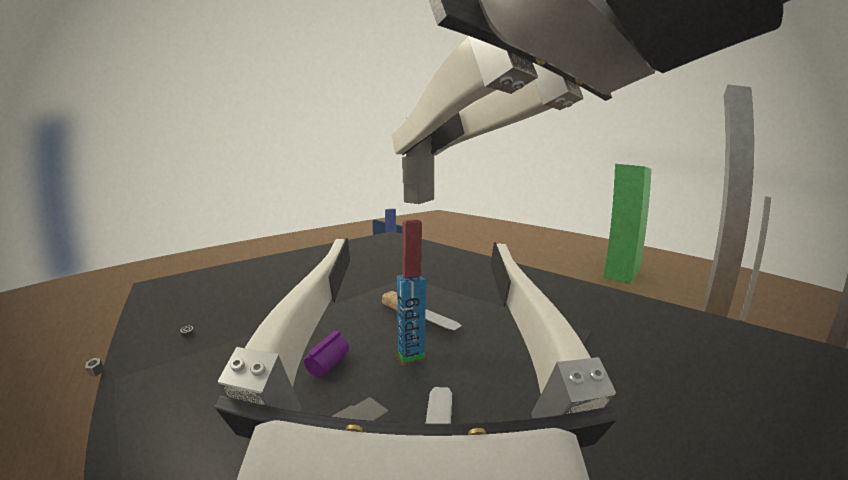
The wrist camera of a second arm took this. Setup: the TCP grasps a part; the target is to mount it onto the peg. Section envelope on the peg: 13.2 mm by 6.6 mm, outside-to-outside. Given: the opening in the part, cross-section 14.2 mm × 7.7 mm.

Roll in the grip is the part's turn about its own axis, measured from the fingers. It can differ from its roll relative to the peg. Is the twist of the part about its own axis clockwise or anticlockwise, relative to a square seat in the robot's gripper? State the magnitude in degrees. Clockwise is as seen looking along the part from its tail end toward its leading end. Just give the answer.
21 degrees anticlockwise

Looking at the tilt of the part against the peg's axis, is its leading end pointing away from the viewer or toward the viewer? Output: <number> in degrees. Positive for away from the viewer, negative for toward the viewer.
1

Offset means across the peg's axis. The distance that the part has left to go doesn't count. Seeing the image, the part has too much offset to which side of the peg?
The right

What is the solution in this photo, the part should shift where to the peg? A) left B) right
A

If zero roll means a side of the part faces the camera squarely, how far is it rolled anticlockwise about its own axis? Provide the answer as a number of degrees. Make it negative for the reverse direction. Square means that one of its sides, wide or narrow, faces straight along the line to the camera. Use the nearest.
-35

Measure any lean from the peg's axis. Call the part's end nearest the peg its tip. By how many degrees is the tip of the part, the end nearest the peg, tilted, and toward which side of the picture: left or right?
2° to the right

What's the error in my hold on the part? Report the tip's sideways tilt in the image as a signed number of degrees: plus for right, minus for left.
2°

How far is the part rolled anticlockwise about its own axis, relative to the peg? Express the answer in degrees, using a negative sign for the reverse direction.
33

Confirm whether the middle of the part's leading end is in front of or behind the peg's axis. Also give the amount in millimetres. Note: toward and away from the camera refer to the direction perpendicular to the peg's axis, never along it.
Unclear from this view: probably between 13 mm in front and 1 mm behind. I'd look again from closer, or from another side.

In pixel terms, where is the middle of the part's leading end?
[419, 201]

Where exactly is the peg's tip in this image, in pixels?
[412, 219]

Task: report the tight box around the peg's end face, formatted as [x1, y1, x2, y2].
[405, 218, 419, 220]

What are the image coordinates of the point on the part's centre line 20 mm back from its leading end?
[419, 173]

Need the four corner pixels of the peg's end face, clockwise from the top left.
[405, 219], [417, 218], [419, 219], [406, 220]

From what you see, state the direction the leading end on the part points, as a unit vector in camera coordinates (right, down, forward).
[0.01, 0.95, 0.31]

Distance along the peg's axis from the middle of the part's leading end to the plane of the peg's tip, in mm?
15 mm

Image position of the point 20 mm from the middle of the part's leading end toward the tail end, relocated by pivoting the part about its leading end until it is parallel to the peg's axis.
[419, 173]

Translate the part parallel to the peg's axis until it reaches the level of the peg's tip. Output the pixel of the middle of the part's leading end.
[418, 221]
